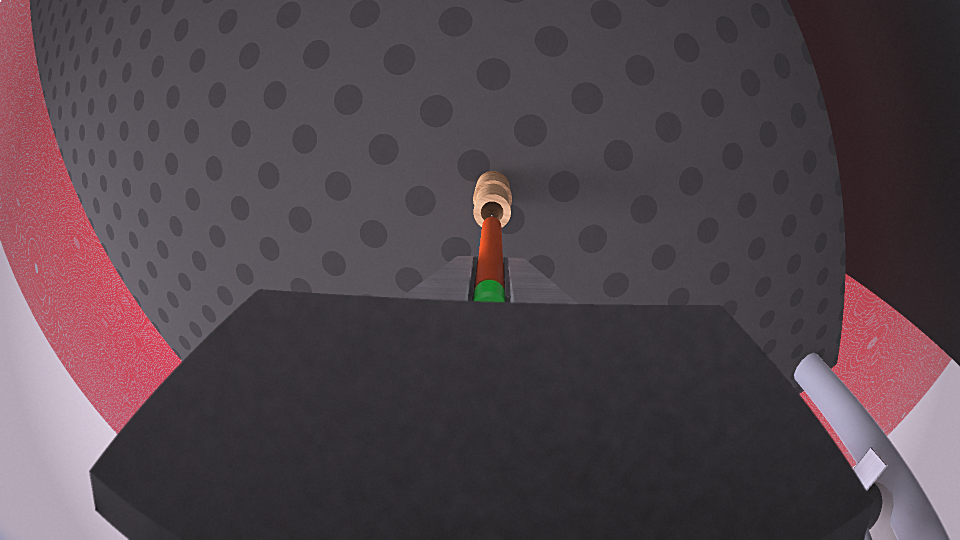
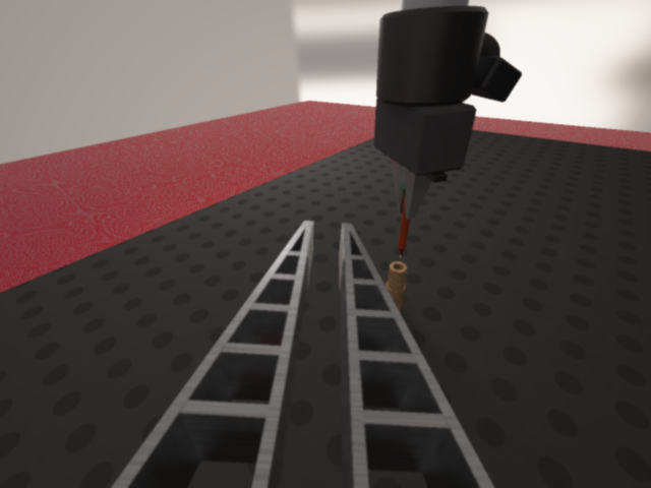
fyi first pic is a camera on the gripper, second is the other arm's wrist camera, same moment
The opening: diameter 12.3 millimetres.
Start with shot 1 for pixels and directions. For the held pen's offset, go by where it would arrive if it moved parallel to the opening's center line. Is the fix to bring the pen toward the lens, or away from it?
Away from the lens, 2 mm.
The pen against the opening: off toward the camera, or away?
toward the camera
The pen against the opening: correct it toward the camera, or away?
away
